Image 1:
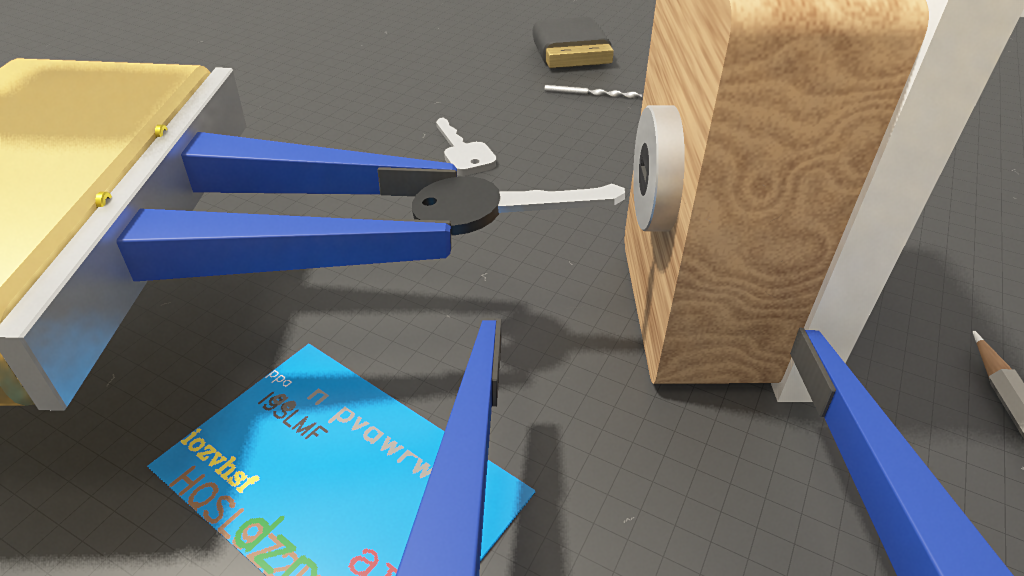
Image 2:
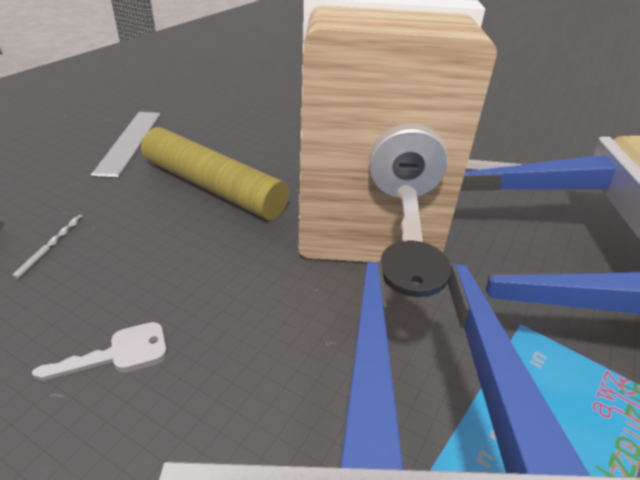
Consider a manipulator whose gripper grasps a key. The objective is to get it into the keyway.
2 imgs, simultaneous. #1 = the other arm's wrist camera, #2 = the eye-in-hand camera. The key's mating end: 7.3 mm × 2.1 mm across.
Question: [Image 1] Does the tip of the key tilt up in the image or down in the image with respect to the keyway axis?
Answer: Up
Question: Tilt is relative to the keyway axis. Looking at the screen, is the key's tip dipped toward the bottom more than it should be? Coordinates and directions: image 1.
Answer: No
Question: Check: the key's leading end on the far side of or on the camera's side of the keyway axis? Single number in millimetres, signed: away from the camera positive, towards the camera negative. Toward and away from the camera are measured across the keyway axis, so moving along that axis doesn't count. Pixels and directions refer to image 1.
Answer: 4
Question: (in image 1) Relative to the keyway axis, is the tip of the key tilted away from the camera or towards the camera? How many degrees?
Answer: Towards, 3.8 degrees
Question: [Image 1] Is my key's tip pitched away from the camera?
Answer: No.
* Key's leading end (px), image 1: (624, 193)
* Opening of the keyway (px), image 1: (643, 169)
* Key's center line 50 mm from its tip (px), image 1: (436, 206)
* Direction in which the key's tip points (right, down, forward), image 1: [1.00, -0.05, -0.08]
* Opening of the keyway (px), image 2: (408, 166)
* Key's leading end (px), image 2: (405, 187)
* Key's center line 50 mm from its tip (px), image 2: (415, 279)
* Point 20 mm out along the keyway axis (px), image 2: (414, 193)
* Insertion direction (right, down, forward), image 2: [0.04, -0.63, 0.78]
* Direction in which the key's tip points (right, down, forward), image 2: [0.06, -0.69, 0.72]
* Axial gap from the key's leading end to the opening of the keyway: 4 mm
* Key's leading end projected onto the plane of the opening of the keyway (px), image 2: (404, 182)
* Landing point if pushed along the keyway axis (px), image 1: (640, 193)
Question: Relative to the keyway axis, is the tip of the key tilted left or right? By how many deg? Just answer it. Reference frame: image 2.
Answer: Right, 2.8 degrees
